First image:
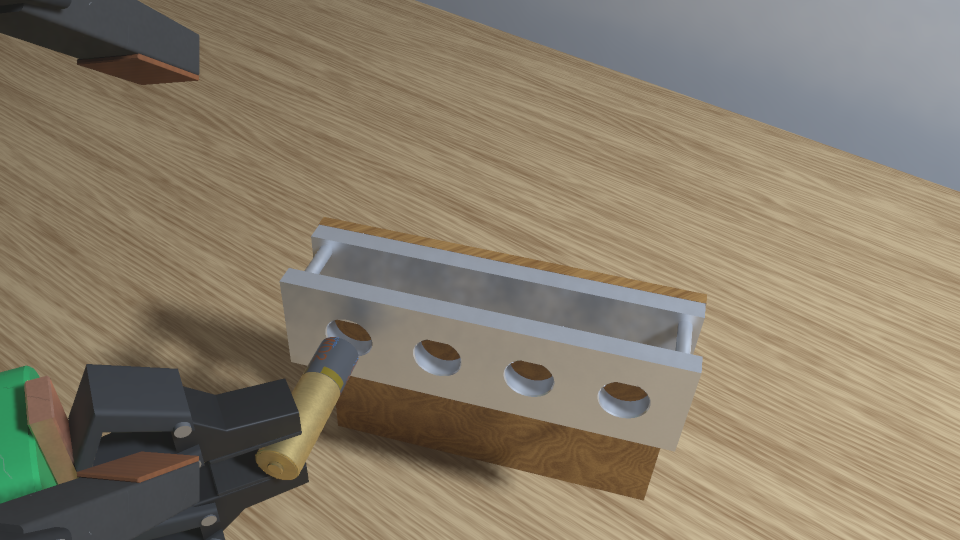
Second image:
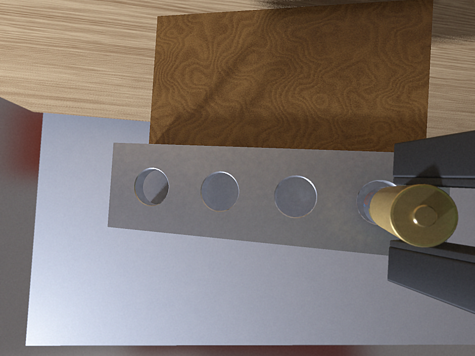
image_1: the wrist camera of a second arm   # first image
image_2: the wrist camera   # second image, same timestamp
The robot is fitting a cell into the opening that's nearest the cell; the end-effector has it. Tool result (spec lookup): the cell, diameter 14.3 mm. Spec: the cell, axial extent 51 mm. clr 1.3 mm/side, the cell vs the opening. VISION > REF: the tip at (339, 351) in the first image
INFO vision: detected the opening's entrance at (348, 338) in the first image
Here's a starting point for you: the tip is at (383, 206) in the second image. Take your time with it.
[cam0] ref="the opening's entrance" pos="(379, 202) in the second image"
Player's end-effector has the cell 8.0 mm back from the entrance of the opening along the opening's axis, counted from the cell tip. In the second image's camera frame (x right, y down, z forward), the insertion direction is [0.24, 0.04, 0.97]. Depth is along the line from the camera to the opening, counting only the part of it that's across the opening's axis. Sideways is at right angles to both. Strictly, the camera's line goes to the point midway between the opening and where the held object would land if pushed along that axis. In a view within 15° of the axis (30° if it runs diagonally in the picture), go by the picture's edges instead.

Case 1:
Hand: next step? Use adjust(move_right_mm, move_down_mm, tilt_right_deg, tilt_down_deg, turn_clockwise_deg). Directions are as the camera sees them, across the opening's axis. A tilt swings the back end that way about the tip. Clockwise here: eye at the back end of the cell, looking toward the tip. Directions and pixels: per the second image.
adjust(0.0, -1.0, 0, 0, 0)
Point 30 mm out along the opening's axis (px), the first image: (314, 399)
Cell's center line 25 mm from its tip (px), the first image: (310, 404)
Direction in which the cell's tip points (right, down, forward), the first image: [0.24, -0.61, 0.75]
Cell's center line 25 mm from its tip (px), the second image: (398, 209)
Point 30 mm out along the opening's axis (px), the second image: (396, 205)
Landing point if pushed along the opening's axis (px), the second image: (380, 205)
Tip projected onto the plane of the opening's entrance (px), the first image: (348, 335)
